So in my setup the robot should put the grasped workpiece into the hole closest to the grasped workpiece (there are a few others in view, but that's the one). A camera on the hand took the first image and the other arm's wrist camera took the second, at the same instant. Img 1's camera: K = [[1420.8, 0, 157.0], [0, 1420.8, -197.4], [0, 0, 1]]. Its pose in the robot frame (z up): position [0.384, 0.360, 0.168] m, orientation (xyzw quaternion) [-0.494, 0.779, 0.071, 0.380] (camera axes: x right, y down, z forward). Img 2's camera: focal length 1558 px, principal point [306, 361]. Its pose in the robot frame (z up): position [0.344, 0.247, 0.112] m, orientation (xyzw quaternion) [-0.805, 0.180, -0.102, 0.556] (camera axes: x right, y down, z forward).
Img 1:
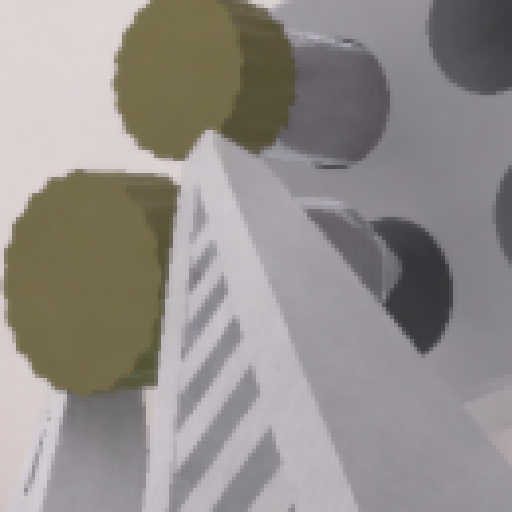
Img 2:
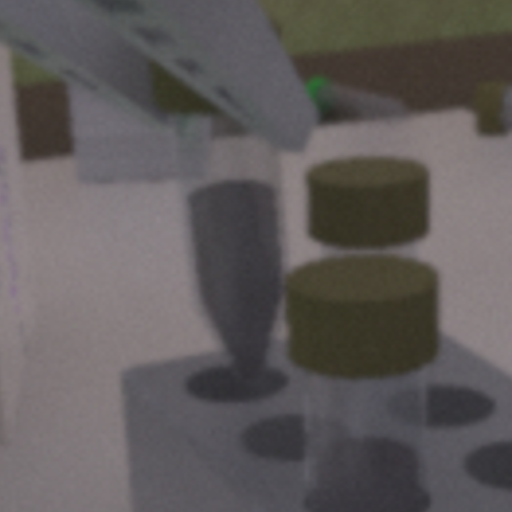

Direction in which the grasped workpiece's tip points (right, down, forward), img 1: [0.62, 0.22, 0.75]
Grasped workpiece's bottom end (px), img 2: [251, 378]
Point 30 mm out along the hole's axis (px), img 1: [218, 281]
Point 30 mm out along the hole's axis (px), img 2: [224, 180]
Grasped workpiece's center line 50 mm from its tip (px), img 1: [85, 280]
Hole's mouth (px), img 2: [236, 382]
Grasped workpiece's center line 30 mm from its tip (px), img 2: [229, 181]
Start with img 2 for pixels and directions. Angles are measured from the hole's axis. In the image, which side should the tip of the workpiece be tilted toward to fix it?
Left
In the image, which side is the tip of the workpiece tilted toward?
Right
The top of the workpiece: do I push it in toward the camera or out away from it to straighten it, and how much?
Out away from the camera, 3 degrees
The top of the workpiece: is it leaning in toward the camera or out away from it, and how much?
In toward the camera, 3 degrees
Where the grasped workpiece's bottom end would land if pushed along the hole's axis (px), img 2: [251, 380]
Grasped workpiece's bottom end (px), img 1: [386, 267]
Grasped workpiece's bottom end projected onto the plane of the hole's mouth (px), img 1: [387, 267]
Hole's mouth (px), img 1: [391, 289]
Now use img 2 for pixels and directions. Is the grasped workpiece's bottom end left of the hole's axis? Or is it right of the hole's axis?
Right
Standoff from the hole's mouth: 0 mm
